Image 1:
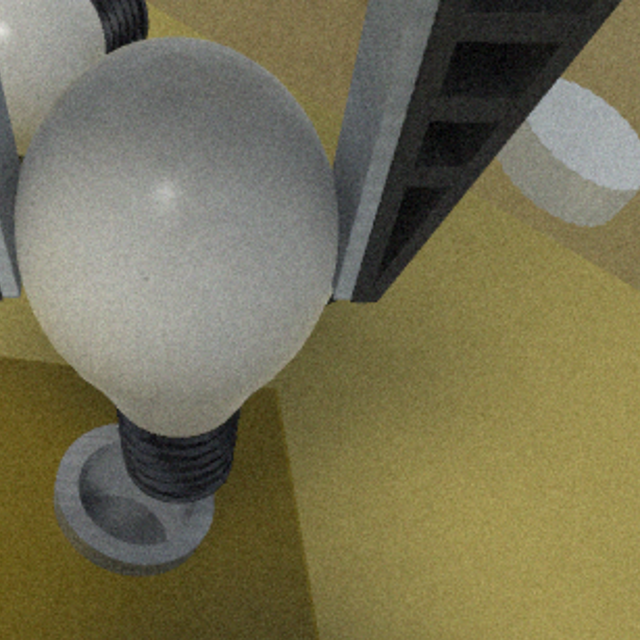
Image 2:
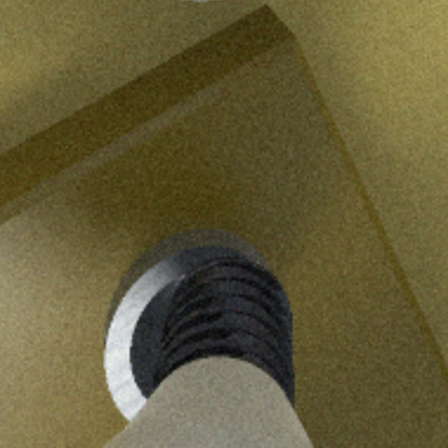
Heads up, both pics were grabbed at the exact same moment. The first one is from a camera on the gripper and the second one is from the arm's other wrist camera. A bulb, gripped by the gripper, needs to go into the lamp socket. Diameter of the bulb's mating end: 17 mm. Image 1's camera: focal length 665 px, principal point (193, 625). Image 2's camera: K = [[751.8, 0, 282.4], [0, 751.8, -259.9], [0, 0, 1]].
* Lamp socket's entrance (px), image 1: (137, 491)
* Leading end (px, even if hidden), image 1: (178, 458)
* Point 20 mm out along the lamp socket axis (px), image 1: (170, 409)
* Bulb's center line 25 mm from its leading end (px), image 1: (177, 334)
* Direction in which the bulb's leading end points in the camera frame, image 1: [-0.02, 0.34, 0.94]
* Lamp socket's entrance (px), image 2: (197, 342)
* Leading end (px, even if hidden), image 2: (229, 315)
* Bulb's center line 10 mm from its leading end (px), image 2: (224, 379)
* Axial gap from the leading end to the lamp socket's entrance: 4.5 mm
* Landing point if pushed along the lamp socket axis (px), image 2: (224, 294)
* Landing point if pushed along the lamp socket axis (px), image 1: (171, 474)
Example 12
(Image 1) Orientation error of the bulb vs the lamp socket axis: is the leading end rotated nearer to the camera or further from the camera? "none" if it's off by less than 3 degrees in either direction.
Further
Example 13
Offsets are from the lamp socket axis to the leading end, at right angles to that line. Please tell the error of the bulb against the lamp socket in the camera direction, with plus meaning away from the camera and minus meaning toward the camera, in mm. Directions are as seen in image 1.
+5.5 mm
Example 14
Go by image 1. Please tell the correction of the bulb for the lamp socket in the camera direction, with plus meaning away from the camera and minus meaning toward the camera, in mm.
-5.5 mm
